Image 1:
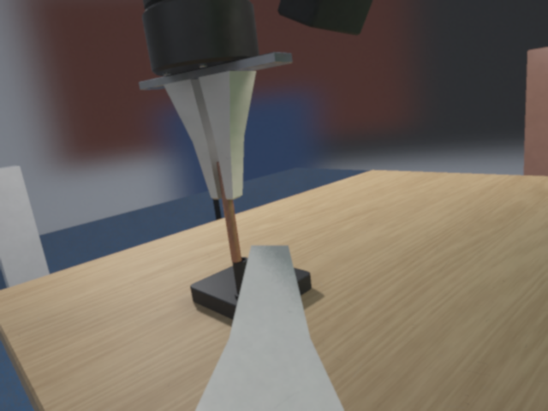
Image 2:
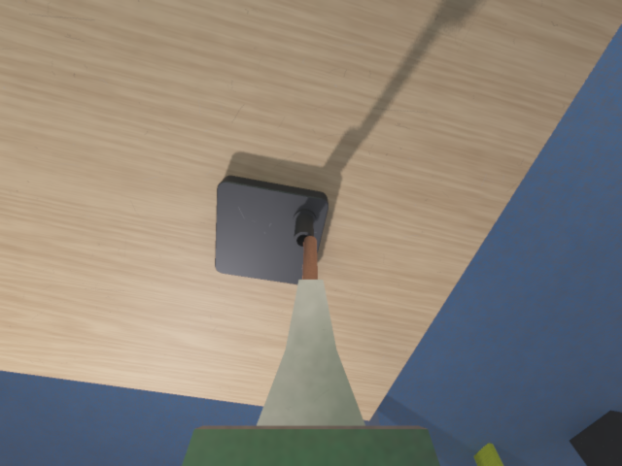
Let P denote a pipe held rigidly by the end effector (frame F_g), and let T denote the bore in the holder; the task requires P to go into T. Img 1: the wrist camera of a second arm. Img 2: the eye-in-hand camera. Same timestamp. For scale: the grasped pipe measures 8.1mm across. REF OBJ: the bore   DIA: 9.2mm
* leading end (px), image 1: [236, 260]
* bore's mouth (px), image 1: [240, 259]
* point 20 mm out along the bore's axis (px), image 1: [236, 236]
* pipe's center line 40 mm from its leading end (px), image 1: [229, 211]
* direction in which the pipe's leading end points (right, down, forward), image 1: [0.12, 0.96, 0.24]
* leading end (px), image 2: [310, 241]
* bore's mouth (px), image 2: [303, 240]
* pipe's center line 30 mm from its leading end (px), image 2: [310, 269]
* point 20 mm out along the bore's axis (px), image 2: [302, 258]
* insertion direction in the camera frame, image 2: [0.00, -0.48, 0.88]
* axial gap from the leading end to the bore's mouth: 1.2 mm
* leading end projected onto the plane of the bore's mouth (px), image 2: [310, 240]
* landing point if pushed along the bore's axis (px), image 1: [236, 261]

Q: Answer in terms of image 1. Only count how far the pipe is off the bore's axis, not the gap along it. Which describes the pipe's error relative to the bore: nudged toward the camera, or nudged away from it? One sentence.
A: It's nudged toward the camera.

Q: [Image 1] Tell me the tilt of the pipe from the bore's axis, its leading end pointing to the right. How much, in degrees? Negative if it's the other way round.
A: 0

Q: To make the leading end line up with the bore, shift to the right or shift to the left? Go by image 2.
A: left

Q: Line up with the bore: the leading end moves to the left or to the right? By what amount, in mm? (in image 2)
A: left, 4.3 mm
